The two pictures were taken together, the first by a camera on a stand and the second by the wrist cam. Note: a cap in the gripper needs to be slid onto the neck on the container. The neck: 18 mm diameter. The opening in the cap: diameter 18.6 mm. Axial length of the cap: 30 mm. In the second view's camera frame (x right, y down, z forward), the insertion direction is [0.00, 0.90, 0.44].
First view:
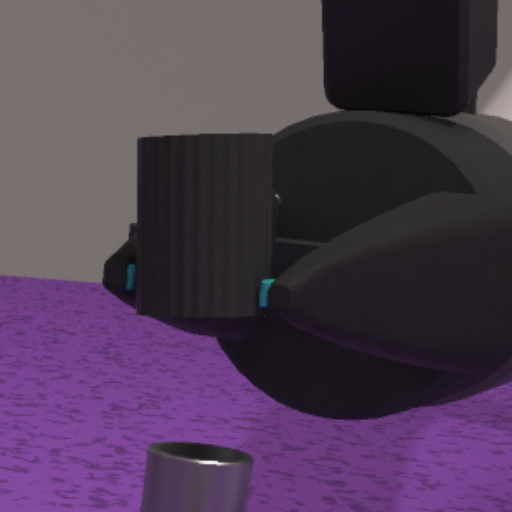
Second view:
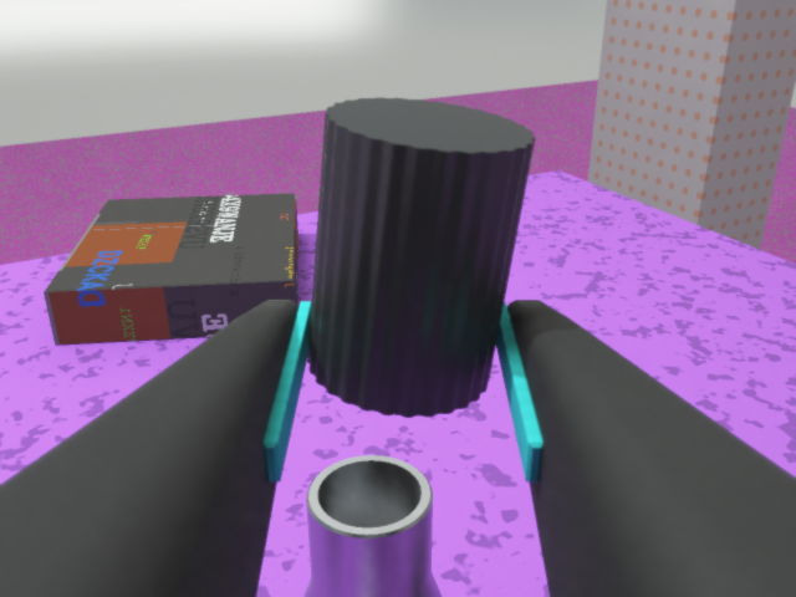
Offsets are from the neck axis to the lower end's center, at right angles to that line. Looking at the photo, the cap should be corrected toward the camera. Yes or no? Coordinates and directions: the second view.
No
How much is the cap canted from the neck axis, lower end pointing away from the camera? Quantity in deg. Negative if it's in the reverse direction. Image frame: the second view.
0
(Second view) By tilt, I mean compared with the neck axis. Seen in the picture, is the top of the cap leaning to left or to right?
right
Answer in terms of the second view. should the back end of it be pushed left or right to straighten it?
left
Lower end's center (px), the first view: (202, 313)
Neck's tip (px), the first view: (200, 451)
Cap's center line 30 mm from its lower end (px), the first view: (204, 139)
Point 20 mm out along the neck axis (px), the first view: (214, 337)
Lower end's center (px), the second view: (398, 365)
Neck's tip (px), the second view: (369, 492)
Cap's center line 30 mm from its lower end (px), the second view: (430, 126)
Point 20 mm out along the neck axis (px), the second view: (366, 370)
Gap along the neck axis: 23 mm
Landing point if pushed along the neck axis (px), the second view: (399, 512)
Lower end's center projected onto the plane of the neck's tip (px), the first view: (187, 444)
